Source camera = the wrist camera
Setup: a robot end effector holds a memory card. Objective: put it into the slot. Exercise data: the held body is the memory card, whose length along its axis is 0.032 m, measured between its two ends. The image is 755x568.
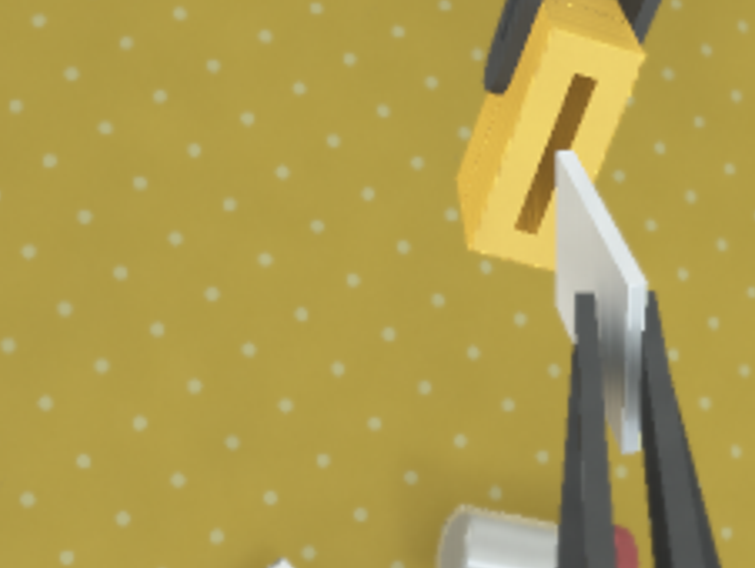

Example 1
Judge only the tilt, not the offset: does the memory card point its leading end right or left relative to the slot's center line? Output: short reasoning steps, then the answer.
Leading end at (564, 230)
30 mm back along its center line: (629, 362)
If it were straight, that would be at (600, 356)
The difference has a component of 25.8 px right
At about 8.77 px/mm, that's 25.8 / 8.77 = 2.9 mm
Its tail end leans asin(2.9 / 30) = 6° that way, so its leading end points left
=> left
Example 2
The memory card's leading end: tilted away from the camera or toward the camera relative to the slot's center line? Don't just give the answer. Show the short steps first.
If it were straight, the memory card would be seen about 30° from end-on
It's seen about 34° from end-on
Its tail end leans 34 - 30 = 4° away from the camera, so its leading end points toward the camera
=> toward
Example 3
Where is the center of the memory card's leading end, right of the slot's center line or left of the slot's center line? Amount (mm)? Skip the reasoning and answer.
left, 1.7 mm
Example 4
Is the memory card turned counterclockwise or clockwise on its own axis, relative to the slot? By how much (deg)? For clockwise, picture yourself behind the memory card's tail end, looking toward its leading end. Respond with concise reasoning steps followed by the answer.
Across its leading end, its midline runs from (556, 231) to (572, 229)
Matched to the slot, that would run from (557, 228) to (571, 231)
So it's rolled about 21° counterclockwise
=> counterclockwise, 21 deg
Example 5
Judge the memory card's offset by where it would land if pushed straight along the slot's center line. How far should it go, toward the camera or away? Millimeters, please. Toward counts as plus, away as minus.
+2.4 mm
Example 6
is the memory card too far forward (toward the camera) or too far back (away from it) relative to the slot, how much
too far back, 2.4 mm
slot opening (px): (554, 156)
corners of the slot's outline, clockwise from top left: (574, 72), (598, 79), (536, 235), (513, 229)
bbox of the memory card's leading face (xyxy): [556, 148, 572, 306]
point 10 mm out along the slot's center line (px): (564, 187)
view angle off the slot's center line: 27 deg
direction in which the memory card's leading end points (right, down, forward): [-0.23, -0.54, 0.81]
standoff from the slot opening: 16.8 mm
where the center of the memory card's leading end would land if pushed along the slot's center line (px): (547, 174)
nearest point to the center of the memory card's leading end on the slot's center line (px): (571, 211)
